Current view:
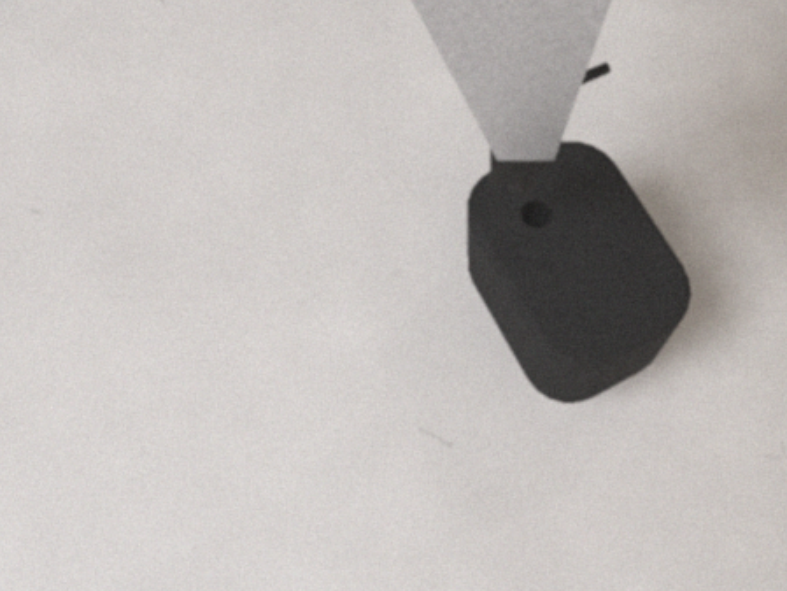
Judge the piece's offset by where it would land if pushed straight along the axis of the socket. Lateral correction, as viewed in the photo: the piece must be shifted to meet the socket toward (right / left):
Right
